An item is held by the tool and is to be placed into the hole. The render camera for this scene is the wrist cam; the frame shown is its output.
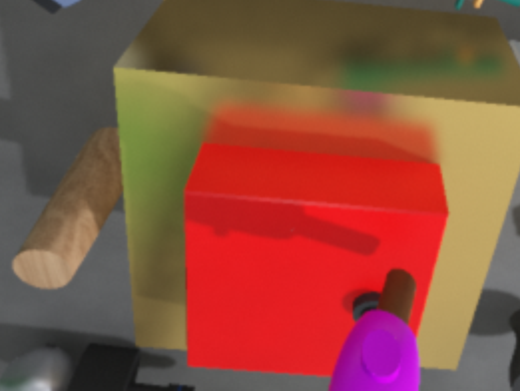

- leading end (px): (401, 280)
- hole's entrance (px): (374, 315)
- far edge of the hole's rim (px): (374, 325)
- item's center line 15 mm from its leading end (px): (383, 349)
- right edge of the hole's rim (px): (389, 315)
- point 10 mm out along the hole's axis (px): (375, 364)
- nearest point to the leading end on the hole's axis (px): (374, 330)
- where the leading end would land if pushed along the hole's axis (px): (400, 265)
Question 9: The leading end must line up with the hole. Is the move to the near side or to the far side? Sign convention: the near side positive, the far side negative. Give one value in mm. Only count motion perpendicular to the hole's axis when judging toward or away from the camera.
-19
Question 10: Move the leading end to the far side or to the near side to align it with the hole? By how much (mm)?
19 mm to the far side
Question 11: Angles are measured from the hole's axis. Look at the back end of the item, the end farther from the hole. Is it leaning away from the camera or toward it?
Toward it
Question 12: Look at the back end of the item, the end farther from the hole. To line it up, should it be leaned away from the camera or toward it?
Away
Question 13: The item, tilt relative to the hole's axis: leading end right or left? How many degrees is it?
19° right
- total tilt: 20°
